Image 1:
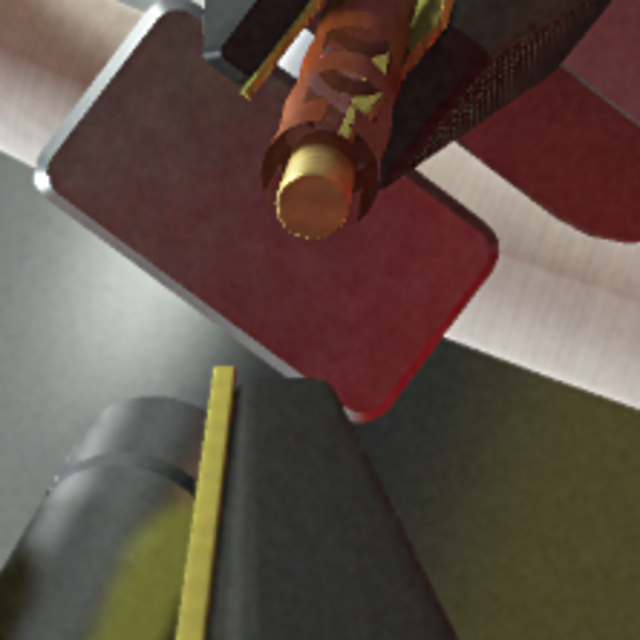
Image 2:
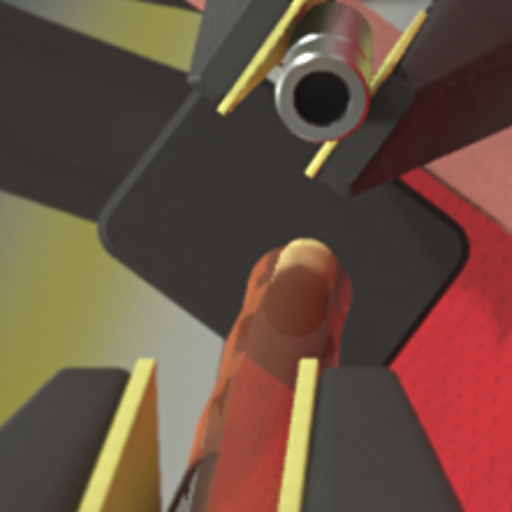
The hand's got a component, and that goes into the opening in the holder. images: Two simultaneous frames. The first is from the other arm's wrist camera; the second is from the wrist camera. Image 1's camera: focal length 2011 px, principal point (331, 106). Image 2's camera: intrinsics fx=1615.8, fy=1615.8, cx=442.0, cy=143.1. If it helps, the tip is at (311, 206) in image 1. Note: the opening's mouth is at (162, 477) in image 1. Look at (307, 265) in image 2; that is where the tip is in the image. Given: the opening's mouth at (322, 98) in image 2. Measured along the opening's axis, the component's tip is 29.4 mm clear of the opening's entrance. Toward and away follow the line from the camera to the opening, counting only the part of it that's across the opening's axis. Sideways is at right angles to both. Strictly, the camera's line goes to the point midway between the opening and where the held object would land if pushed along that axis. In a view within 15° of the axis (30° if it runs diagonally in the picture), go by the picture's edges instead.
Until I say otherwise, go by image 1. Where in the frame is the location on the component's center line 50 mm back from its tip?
(371, 5)
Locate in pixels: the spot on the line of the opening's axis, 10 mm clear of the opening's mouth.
(201, 393)
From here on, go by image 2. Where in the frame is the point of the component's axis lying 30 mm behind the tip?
(256, 451)
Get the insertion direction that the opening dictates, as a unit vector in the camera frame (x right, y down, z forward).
[-0.03, -0.29, 0.96]
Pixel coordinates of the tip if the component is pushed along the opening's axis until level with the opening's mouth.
(324, 150)
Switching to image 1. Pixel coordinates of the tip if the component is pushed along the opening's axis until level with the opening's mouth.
(224, 404)
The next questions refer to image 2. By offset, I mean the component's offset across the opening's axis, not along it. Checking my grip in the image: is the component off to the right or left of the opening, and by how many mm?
Right, 1 mm
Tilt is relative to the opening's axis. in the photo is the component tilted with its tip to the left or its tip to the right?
right
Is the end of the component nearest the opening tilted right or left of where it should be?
right
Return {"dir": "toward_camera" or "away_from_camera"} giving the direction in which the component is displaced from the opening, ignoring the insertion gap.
{"dir": "away_from_camera"}
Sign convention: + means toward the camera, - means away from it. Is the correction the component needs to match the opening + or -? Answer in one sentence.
The correction is +.
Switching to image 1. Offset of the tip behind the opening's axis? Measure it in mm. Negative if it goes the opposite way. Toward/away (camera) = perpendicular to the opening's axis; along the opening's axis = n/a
-5
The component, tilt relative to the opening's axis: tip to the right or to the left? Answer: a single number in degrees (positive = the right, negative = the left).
+3
